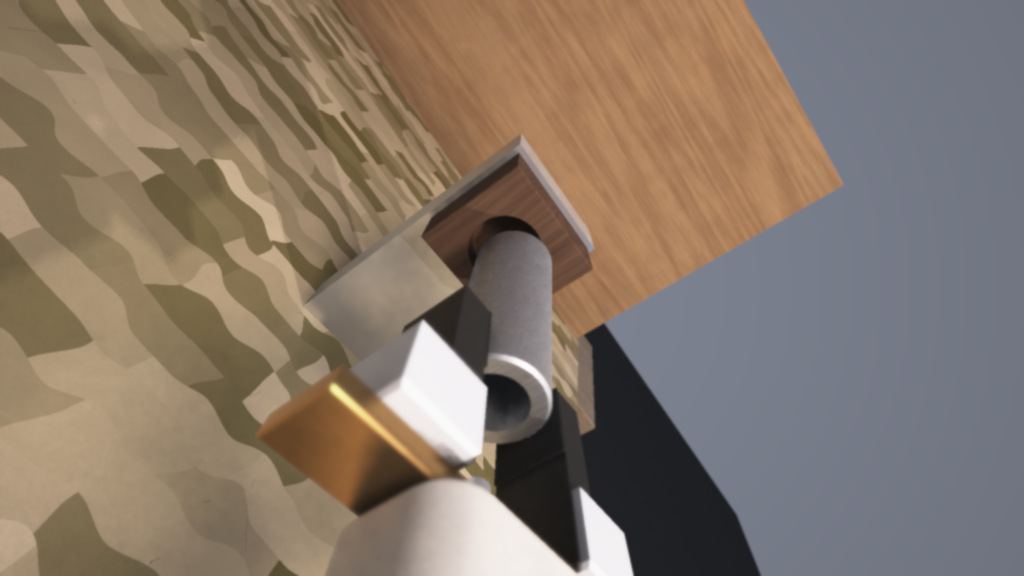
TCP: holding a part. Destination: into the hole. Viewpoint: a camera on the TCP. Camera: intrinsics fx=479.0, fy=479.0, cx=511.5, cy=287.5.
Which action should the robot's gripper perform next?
Tilt the part's back end 2.5° to the right and 2.1° nearer to the camera, pivoting on its tip. Shift the part 4.4 mm to the left and 3.0 mm nearer to the camera. Then push it straight in.
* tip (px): [514, 266]
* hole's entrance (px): [505, 251]
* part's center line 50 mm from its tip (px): [503, 331]
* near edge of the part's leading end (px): [517, 230]
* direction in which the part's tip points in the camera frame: [0.07, -0.48, 0.87]
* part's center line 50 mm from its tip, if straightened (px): [510, 327]
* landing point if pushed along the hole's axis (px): [514, 258]
